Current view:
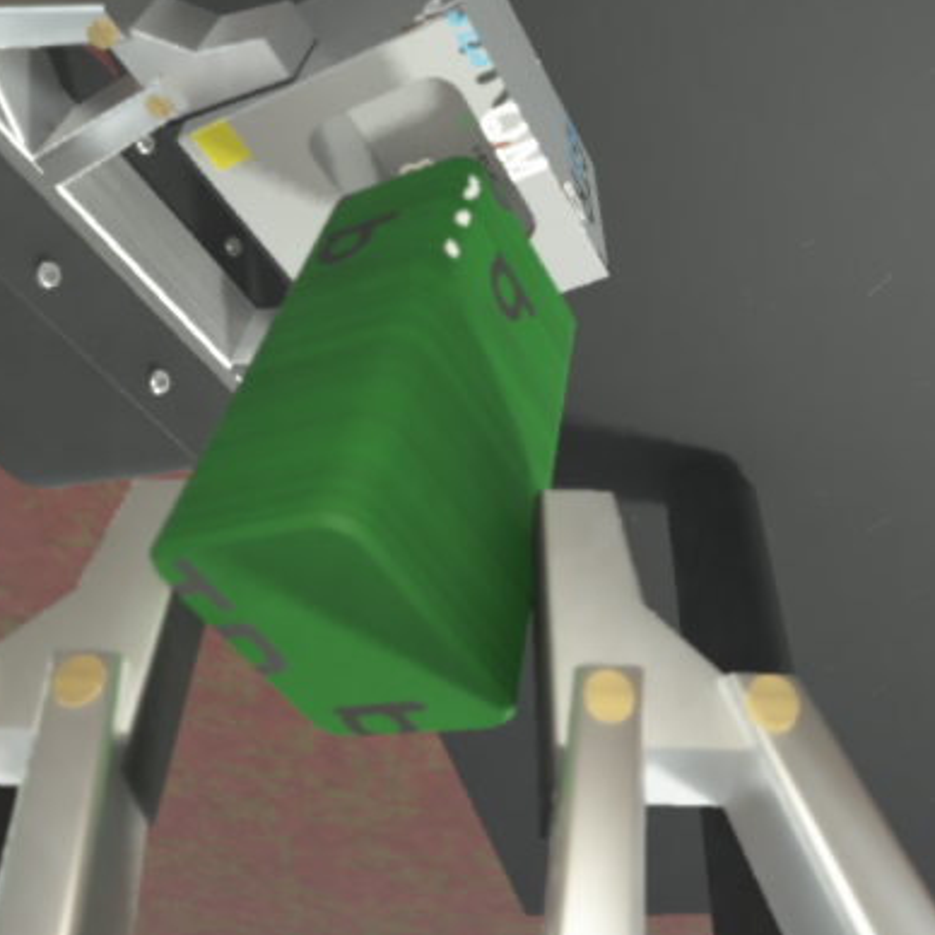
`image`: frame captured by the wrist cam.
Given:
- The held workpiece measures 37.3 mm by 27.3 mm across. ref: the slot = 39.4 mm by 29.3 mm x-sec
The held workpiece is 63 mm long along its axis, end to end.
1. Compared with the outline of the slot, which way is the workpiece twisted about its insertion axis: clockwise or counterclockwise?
It's twisted counterclockwise.
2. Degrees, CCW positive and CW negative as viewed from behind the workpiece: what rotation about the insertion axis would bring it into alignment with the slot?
-2°
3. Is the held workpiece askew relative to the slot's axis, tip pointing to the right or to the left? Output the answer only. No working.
Right
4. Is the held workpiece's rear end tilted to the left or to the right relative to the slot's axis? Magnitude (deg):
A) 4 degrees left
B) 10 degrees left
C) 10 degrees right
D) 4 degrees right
B
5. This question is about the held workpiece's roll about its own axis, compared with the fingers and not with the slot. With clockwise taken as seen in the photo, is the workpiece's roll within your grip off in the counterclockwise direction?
Yes
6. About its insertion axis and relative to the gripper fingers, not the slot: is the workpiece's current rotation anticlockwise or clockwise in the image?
anticlockwise
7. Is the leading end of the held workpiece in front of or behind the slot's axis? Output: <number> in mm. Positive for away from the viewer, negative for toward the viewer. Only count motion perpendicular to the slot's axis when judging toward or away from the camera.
-2.4
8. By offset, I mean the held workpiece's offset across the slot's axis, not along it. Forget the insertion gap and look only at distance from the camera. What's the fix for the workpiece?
Move it away from the camera.
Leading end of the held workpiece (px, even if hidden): [456, 266]
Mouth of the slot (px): [425, 187]
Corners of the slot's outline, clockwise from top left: [295, 134], [446, 66], [545, 236], [407, 287]
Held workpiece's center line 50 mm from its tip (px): [369, 535]
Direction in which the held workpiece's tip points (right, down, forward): [0.19, -0.59, 0.79]
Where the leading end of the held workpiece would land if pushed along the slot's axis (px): [461, 178]
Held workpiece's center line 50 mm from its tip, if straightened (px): [442, 550]
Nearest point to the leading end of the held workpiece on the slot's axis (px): [416, 275]
